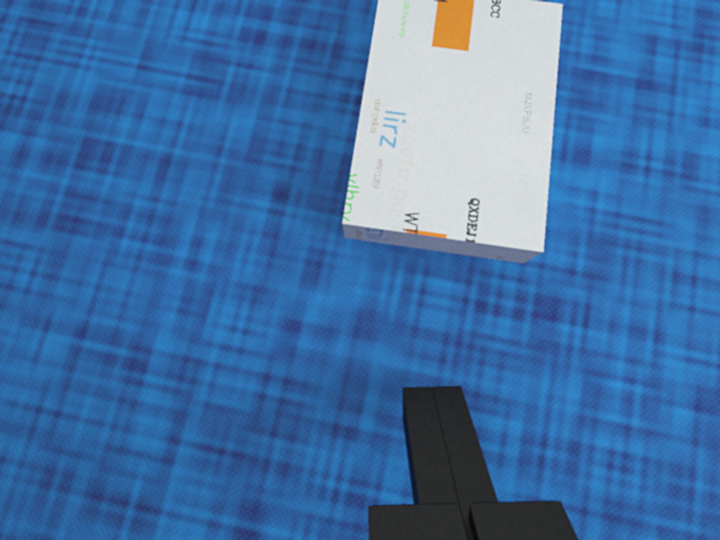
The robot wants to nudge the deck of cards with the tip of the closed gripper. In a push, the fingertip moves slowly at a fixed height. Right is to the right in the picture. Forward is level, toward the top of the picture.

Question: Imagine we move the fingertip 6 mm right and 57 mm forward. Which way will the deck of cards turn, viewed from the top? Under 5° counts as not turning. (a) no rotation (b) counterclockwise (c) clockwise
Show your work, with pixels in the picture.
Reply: The push goes from (430, 397) to (443, 213).
In the picture, it goes mostly up.
The center of mass is at (452, 122).
The push's line passes through the center of mass.
Pushing up, through the center of mass, slides it with almost no turn.
Answer: a
